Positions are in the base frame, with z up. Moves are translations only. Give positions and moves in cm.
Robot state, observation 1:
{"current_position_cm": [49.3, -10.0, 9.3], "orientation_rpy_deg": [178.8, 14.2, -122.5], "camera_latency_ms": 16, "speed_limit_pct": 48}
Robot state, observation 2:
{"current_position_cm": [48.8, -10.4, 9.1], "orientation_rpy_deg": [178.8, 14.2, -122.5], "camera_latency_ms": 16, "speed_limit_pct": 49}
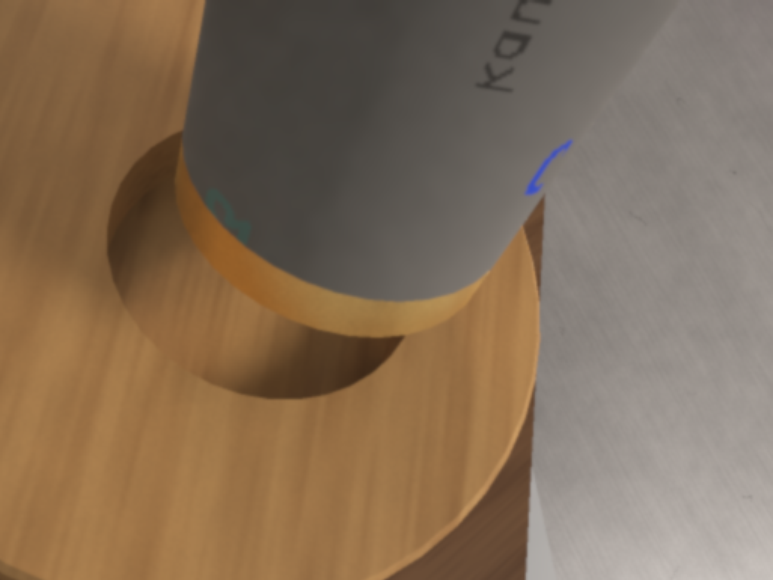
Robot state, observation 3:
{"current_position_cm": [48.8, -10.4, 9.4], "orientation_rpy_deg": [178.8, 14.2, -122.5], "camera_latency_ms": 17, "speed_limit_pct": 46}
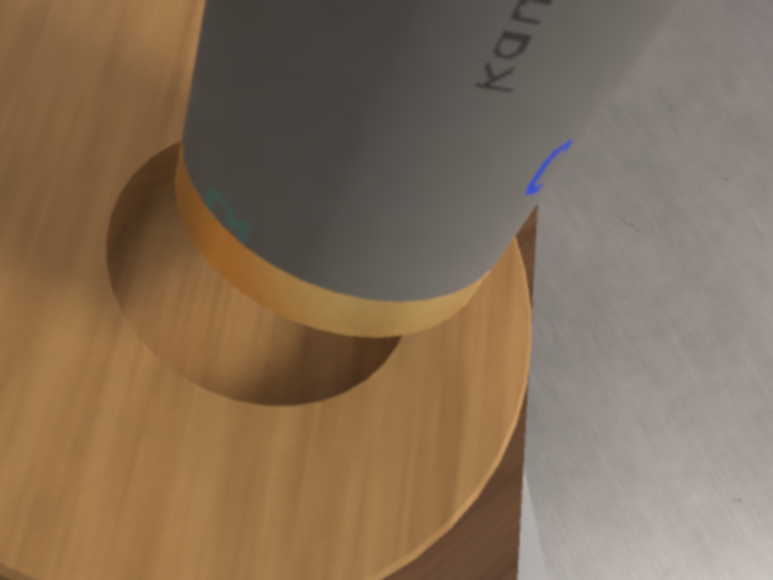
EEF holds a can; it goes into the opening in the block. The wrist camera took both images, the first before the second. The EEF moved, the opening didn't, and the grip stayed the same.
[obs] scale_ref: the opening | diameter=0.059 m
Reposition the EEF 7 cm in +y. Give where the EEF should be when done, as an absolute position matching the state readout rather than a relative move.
[48.8, -3.4, 9.4]

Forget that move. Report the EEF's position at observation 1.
[49.3, -10.0, 9.3]
